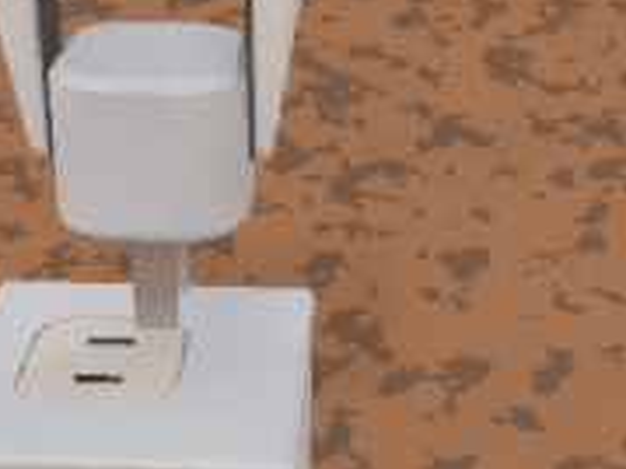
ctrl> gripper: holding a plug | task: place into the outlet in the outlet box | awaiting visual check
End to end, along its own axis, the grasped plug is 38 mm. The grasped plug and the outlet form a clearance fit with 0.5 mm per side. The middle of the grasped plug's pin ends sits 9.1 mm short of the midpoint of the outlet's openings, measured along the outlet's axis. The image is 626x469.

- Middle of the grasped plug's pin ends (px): (162, 310)
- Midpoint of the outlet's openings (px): (104, 359)
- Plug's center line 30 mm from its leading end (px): (155, 110)
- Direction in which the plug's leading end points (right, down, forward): [-0.01, 0.84, 0.54]
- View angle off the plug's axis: 65 degrees
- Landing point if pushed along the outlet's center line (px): (164, 365)

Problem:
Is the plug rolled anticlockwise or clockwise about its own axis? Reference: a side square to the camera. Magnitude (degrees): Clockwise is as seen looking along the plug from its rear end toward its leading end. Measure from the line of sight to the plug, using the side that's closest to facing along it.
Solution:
Clockwise, 8 degrees

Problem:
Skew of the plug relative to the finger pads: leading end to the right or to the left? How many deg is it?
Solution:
Left, 1 degree

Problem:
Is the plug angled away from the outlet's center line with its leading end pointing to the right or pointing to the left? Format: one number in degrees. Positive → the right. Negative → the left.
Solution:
0

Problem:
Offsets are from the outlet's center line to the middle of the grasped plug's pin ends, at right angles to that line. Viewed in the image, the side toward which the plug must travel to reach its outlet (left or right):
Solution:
Left

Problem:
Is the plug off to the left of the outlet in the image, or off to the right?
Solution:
It's off to the right.
